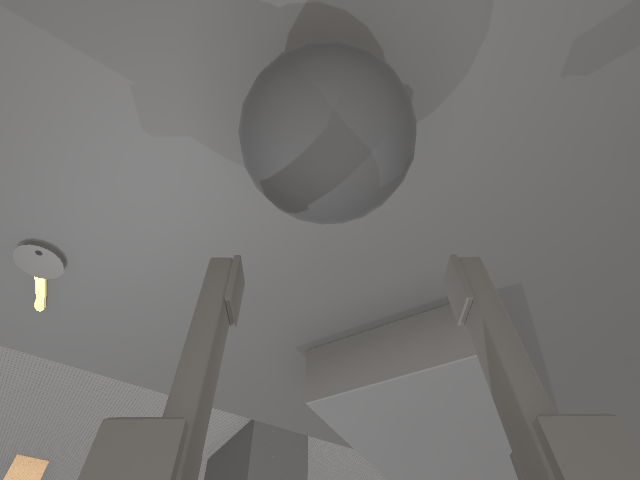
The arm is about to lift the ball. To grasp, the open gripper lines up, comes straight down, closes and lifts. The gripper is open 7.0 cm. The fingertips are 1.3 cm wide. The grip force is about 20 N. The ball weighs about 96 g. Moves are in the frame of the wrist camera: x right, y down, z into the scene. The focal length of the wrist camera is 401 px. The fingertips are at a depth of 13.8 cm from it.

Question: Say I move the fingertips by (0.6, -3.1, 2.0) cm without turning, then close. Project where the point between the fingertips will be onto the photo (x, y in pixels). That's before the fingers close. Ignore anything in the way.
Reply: (356, 186)

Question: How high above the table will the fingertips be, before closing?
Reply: 4.3 cm

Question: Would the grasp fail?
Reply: Yes
